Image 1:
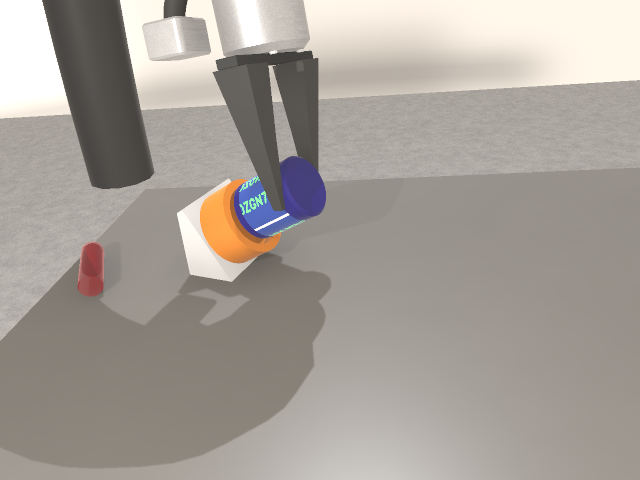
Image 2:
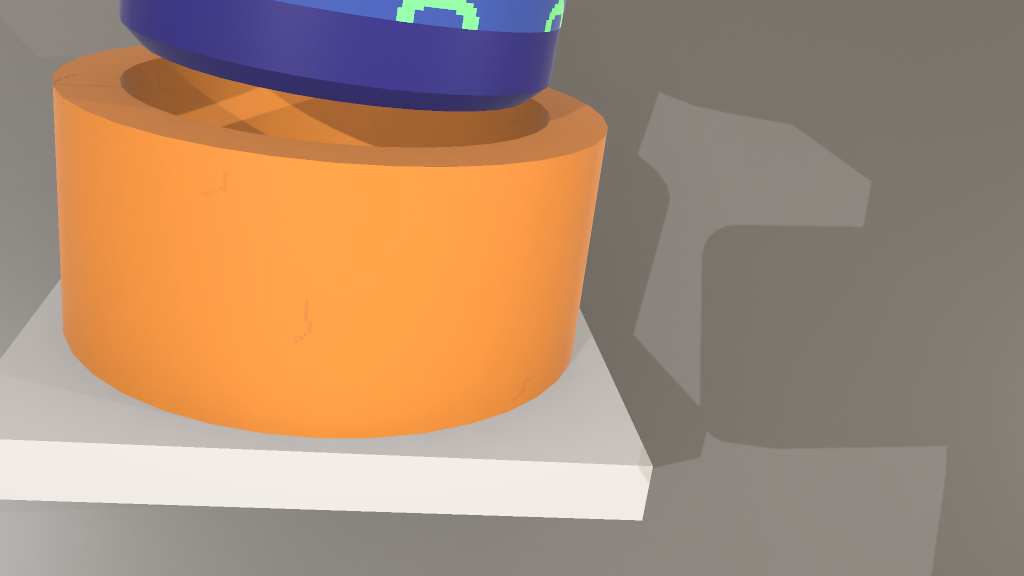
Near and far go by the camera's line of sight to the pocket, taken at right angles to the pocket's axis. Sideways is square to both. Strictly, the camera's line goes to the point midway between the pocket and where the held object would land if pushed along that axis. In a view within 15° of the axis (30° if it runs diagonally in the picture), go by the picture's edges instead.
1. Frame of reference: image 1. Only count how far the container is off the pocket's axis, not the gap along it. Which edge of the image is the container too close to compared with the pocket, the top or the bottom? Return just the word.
top
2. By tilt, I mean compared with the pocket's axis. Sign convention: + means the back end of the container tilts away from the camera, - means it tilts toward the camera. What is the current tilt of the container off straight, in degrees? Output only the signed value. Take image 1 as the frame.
-3
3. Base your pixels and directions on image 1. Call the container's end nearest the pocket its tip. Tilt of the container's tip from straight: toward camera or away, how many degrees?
Away, 3°
